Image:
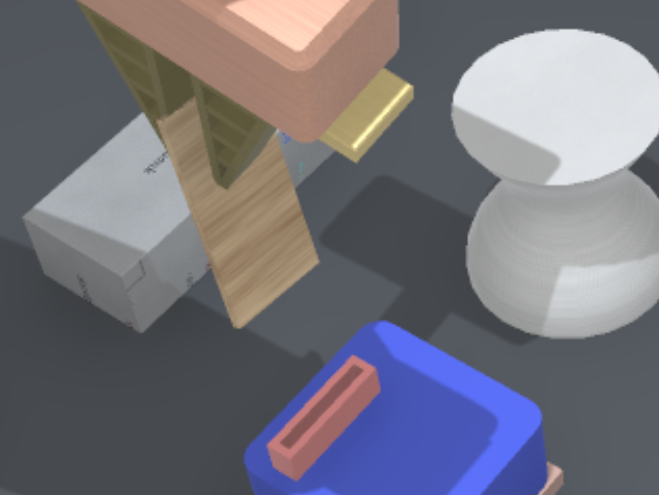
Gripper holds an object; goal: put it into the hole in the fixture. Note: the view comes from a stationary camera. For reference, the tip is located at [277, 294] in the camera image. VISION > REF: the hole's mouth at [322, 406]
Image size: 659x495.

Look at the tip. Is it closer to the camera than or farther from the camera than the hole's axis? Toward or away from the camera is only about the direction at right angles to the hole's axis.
Farther
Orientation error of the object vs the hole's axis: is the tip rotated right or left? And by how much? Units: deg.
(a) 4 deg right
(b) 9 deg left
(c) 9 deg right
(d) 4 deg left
a
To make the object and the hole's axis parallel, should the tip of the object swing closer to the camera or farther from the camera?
Farther
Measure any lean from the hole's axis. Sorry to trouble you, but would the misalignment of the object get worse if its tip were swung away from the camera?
No
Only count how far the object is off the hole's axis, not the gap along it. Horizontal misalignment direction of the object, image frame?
left
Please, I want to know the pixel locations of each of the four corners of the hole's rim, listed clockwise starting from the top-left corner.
[353, 364], [364, 369], [289, 449], [279, 443]
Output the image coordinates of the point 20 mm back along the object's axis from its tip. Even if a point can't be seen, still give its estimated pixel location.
[256, 237]
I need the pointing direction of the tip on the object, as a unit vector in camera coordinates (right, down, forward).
[0.20, 0.80, 0.56]
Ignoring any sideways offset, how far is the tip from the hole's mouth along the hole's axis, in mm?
49.3 mm
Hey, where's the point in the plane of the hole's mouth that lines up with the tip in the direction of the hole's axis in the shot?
[303, 396]
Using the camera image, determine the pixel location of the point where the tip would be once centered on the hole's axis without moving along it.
[296, 304]
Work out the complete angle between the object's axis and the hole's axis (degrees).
18
